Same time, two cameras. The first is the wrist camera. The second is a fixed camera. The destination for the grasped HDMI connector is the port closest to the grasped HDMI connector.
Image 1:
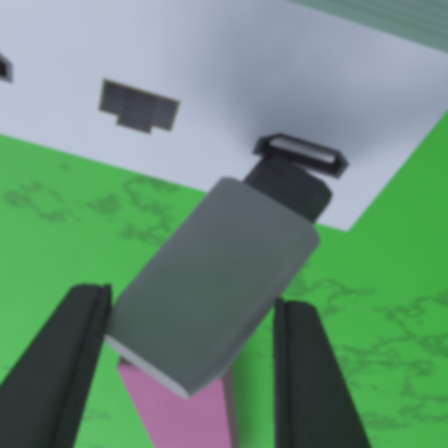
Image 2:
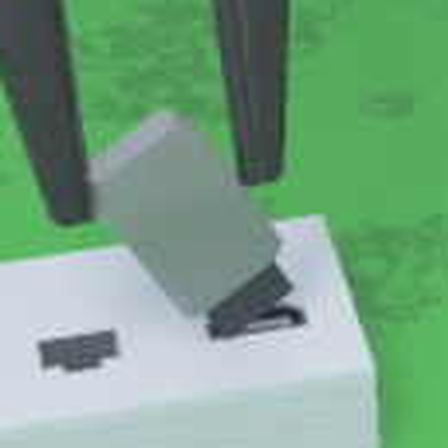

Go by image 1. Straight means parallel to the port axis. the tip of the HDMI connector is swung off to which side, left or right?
right

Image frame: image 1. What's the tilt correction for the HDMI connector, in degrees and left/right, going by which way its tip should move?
27° left

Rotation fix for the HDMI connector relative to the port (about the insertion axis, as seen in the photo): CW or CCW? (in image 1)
CW

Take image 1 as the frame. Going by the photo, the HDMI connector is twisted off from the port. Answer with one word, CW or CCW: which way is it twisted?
CCW

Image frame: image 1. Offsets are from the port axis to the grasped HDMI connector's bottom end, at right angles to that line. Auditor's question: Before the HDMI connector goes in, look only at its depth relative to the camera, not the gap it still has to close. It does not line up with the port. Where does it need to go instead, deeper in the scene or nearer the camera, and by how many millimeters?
Nearer the camera, 1.3 mm

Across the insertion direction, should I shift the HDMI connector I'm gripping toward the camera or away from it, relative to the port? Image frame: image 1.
I should shift it toward the camera.

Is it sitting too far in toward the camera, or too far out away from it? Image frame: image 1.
Too far out away from it
